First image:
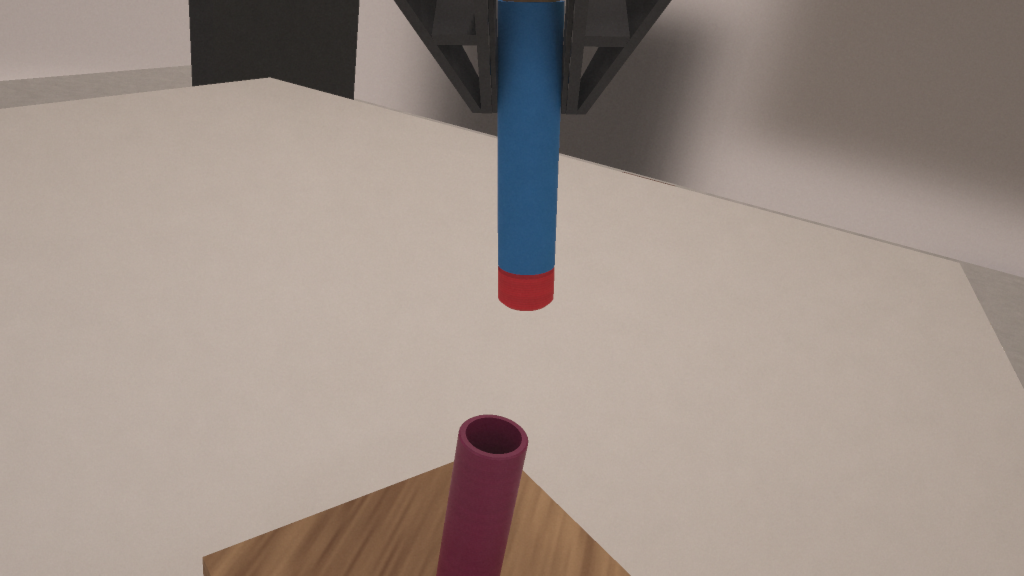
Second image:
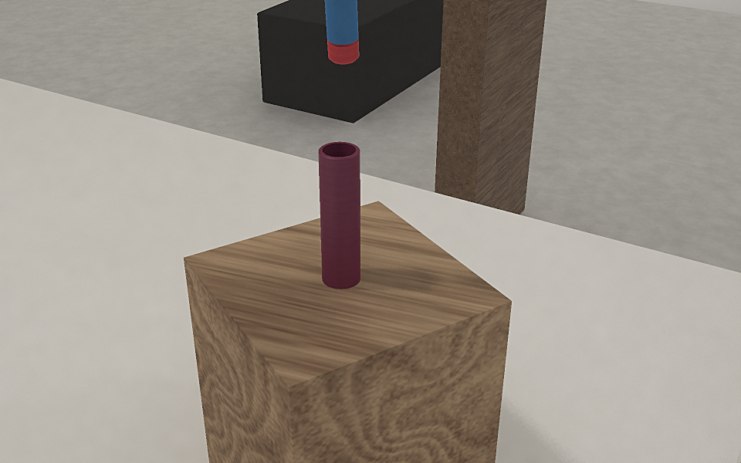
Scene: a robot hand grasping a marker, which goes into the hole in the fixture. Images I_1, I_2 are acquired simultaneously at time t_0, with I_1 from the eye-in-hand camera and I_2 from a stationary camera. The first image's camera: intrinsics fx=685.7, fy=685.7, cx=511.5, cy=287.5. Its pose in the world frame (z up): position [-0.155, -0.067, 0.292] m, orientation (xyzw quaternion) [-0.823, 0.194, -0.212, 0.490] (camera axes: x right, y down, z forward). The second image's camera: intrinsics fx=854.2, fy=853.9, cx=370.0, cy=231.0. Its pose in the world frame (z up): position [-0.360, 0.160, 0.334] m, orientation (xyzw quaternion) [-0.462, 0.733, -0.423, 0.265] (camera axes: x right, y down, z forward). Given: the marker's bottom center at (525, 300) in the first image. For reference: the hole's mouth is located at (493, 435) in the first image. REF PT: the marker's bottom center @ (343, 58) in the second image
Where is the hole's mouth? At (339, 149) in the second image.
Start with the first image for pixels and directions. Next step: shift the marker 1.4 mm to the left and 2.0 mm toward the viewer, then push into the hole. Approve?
No. That move goes the wrong way. Tilt the marker's top 8.7 degrees to the right, pivoting on its bottom. Move the marker 1.4 mm to the left and 2.0 mm away from the viewer. Then push it straight in.
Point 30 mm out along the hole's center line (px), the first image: (514, 325)
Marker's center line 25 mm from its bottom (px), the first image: (527, 185)
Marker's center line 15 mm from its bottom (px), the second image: (341, 21)
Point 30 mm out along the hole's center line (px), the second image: (338, 77)
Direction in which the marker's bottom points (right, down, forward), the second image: [0.03, 0.78, 0.62]
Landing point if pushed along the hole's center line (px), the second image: (345, 148)
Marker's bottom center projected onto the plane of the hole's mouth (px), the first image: (498, 441)
